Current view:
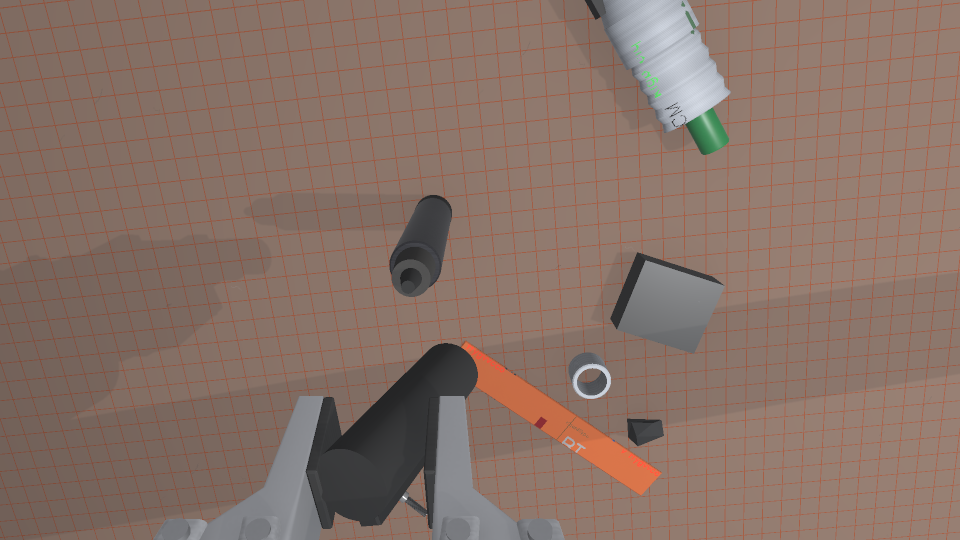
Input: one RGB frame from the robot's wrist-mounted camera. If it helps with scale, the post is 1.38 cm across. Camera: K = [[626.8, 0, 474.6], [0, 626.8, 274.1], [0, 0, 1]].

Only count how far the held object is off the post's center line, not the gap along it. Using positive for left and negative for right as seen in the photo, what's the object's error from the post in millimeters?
-17.0 mm
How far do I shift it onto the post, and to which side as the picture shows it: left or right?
17.0 mm to the left
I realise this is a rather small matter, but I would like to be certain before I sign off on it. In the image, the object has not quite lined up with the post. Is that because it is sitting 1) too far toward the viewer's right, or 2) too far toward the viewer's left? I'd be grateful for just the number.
1
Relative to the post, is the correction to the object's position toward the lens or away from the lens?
Toward the lens
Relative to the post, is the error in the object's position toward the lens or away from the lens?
Away from the lens
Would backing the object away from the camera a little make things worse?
Yes
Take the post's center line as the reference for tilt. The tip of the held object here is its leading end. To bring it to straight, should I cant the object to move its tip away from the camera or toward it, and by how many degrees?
Tip away from the camera, 5°
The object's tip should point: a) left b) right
a
